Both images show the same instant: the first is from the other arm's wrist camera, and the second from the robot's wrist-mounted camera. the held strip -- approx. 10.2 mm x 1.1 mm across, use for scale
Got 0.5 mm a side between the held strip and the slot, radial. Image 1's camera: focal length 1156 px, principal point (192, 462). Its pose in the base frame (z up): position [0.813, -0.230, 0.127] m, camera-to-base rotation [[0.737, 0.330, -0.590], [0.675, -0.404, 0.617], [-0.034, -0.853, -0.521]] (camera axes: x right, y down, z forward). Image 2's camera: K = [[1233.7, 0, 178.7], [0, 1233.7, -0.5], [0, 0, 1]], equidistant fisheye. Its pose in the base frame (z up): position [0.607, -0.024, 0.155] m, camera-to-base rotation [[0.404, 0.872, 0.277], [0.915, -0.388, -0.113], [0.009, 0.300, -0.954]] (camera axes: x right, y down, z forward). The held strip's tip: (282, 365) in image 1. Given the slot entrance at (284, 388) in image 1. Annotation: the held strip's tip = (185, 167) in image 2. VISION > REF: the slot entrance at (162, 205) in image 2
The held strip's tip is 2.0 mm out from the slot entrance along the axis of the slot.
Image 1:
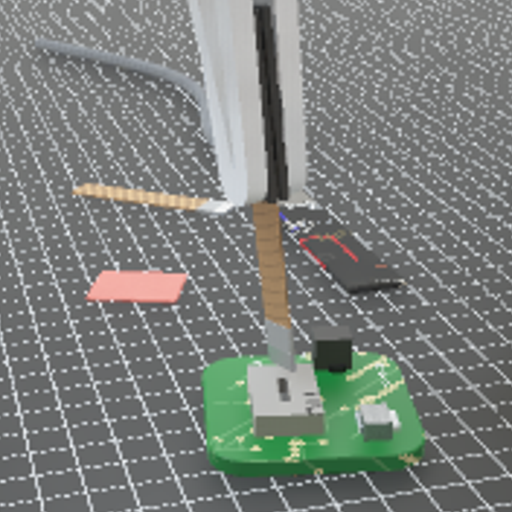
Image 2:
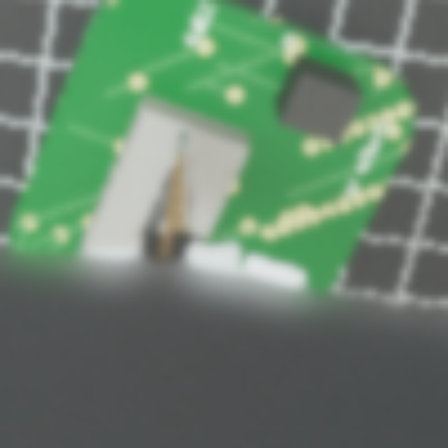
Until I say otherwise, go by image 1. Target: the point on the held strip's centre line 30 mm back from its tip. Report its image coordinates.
(268, 233)
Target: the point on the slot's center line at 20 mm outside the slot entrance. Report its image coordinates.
(284, 303)
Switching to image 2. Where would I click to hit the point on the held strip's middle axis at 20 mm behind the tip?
(178, 221)
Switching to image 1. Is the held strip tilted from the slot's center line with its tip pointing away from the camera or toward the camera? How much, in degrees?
toward, 5 degrees
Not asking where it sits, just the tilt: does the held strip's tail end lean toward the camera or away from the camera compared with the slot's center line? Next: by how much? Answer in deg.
away, 5 degrees
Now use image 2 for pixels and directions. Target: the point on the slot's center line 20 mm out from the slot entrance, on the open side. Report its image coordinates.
(162, 281)
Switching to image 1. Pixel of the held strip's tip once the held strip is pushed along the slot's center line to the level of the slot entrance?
(282, 373)
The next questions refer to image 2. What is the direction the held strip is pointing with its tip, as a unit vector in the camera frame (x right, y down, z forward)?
[0.04, -0.17, 0.98]
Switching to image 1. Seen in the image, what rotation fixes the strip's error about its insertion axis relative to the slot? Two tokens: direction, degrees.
clockwise 26
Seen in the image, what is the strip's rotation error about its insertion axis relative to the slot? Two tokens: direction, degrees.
anticlockwise 26
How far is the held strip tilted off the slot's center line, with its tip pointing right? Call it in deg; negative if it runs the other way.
6
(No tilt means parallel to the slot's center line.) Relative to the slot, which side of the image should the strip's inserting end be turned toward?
Left
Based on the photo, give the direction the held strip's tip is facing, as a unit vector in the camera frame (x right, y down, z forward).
[0.14, 0.89, 0.43]
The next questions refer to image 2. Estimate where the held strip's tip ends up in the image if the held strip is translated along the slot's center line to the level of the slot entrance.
(185, 161)
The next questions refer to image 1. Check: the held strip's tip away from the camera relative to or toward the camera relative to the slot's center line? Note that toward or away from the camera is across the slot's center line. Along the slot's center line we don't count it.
away
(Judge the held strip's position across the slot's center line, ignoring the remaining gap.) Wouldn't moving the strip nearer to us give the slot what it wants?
Yes
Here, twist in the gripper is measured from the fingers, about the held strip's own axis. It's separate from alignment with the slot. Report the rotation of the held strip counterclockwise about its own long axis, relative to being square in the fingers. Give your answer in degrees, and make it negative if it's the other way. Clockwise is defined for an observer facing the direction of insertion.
0
